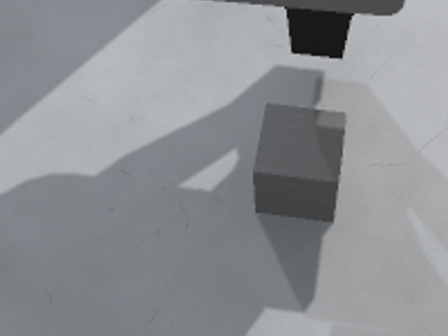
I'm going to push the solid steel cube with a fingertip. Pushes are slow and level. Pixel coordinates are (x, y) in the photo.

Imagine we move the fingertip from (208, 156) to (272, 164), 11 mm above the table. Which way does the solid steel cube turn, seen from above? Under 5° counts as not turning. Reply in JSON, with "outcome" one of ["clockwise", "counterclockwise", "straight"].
{"outcome": "straight"}

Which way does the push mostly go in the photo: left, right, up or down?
right
